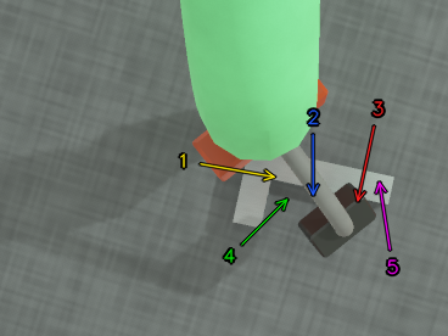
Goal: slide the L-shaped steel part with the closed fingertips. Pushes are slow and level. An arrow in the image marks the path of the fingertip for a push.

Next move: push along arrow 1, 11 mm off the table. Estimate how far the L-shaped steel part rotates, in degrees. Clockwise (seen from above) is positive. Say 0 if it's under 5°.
0

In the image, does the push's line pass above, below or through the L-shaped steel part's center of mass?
Through it

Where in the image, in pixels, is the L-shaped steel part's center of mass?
[301, 182]

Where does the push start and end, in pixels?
From [200, 163] to [274, 177]
